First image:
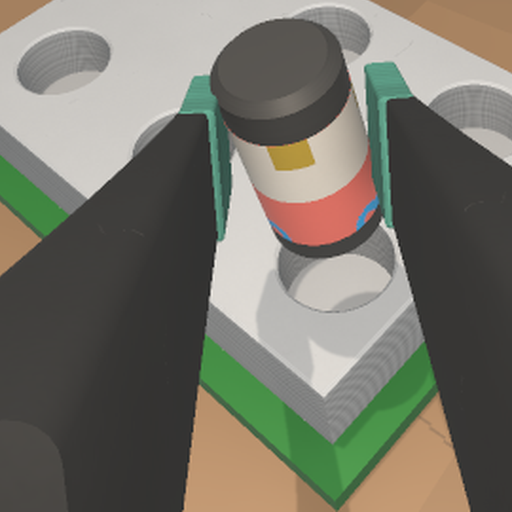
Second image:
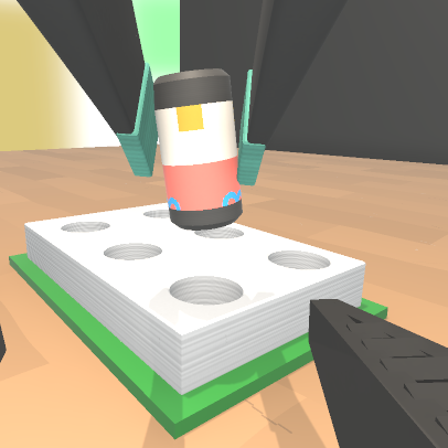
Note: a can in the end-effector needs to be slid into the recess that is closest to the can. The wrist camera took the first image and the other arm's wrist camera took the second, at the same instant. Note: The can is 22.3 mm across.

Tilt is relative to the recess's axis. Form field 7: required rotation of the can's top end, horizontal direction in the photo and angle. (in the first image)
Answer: Right, 8°
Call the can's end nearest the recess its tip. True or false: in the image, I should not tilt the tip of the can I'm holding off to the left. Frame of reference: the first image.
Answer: False
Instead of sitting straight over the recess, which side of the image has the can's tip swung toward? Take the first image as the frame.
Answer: Right
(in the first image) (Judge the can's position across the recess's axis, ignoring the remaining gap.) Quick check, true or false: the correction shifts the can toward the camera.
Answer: False
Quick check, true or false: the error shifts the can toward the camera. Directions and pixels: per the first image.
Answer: True
